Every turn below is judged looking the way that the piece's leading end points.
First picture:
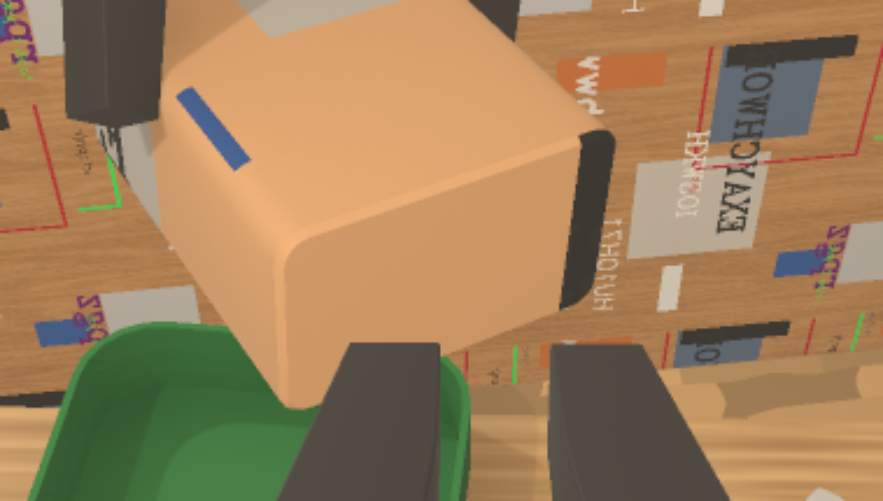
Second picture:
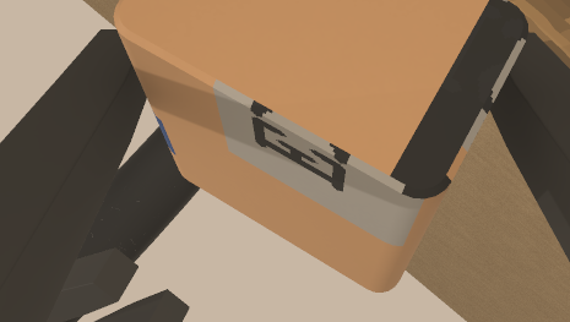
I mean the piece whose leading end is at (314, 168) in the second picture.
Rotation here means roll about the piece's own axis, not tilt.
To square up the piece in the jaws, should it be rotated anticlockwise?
Yes

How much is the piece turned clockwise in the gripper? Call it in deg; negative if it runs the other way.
30.5
